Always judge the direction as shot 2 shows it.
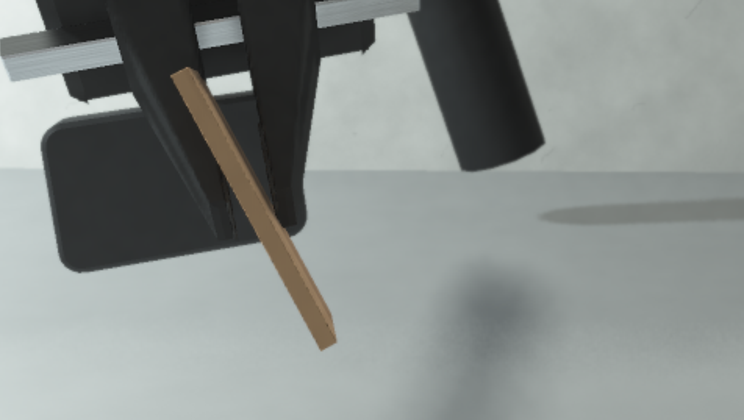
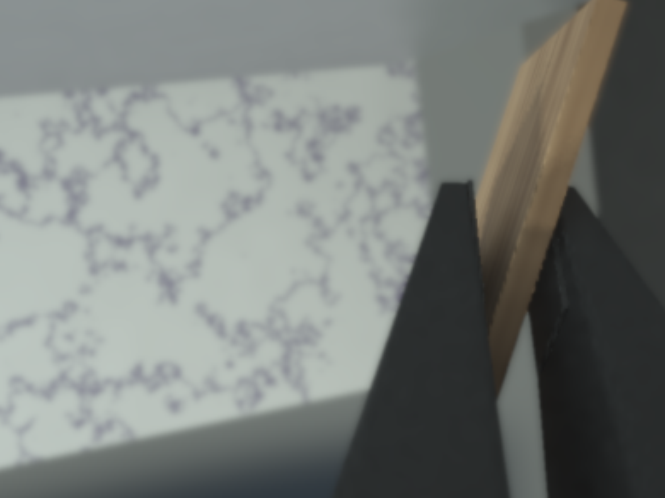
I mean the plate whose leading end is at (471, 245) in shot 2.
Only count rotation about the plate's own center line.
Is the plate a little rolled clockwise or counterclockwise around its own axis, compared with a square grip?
clockwise
